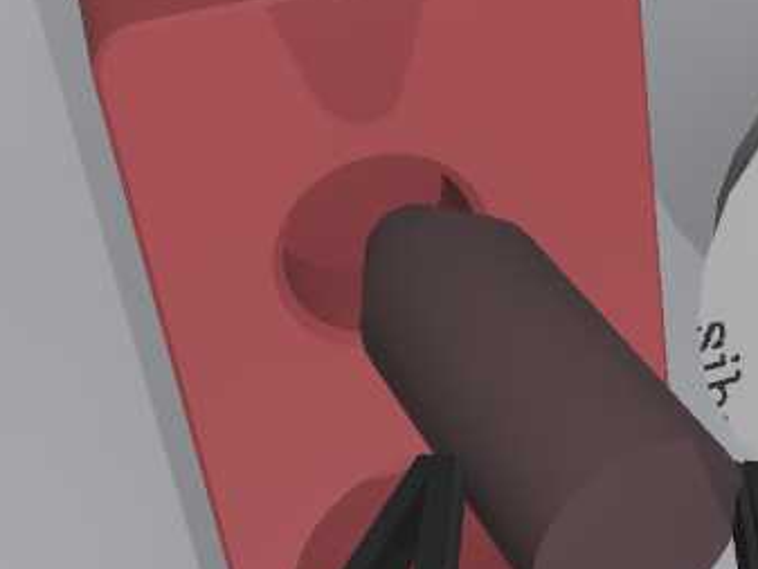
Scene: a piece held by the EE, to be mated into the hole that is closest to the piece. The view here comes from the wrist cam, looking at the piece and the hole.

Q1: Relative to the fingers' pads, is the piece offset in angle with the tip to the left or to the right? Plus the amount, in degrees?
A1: left, 28°

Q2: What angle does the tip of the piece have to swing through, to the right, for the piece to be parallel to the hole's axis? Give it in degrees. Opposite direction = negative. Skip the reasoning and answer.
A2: +7

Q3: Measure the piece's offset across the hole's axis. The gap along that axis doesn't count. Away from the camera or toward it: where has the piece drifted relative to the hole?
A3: Toward it

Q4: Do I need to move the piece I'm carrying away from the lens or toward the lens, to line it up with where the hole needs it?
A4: I need to move it away from the lens.

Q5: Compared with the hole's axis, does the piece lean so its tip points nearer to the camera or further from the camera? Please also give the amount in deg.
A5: nearer, 6°

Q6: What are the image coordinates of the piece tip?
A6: (408,243)

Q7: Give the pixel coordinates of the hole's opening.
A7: (384,253)

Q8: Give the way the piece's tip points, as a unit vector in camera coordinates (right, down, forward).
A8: [-0.50, -0.47, 0.73]

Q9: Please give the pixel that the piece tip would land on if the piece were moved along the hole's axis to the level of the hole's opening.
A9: (385,200)

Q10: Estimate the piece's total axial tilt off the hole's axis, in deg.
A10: 9°
